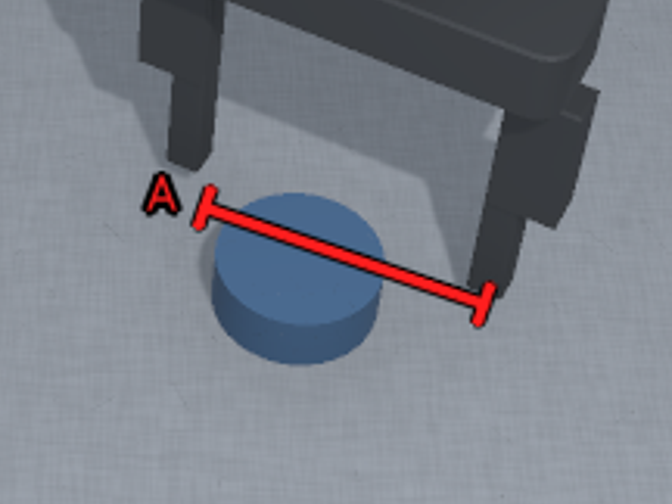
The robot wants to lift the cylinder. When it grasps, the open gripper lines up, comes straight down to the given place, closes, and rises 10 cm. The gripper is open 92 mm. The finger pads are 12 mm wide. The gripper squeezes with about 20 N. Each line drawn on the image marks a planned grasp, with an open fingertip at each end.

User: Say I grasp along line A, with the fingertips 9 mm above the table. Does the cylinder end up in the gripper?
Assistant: No.
